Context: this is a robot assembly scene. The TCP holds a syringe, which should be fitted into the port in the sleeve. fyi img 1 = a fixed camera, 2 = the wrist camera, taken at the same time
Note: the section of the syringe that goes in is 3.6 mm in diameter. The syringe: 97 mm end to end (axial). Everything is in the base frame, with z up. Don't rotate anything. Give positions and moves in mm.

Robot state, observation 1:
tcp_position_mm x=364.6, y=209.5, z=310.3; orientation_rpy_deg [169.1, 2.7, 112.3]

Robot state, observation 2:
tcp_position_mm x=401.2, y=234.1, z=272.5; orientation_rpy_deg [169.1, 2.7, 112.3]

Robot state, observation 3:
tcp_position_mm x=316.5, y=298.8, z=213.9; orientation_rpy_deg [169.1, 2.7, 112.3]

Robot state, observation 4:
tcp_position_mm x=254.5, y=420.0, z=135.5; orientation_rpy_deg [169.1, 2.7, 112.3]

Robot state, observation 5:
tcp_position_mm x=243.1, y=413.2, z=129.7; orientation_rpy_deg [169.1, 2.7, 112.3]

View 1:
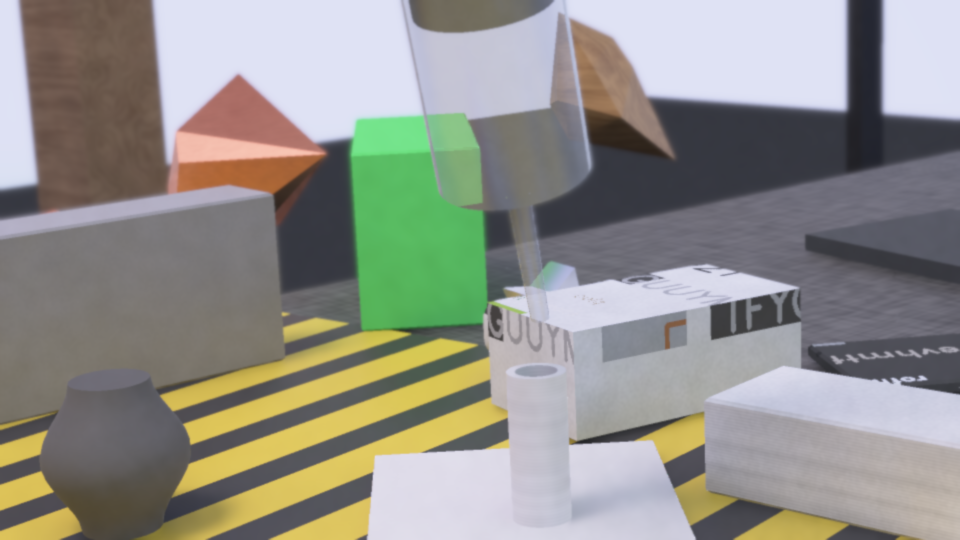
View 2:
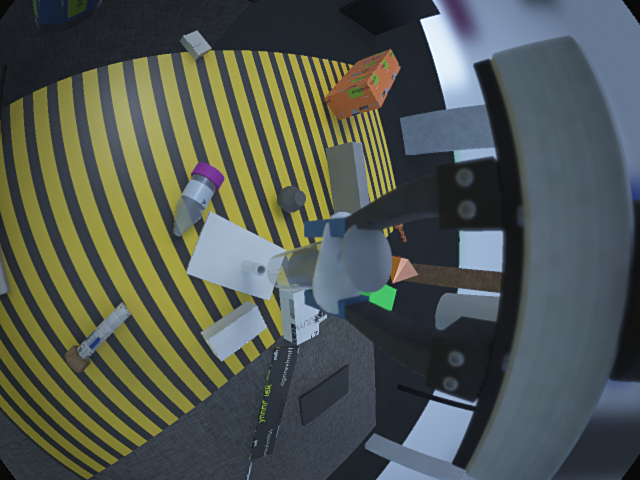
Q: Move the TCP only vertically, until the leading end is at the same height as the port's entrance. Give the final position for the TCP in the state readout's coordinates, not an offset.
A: x=243.1, y=413.2, z=121.9

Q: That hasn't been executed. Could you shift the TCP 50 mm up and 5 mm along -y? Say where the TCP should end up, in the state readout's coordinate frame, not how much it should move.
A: x=243.1, y=408.2, z=179.7
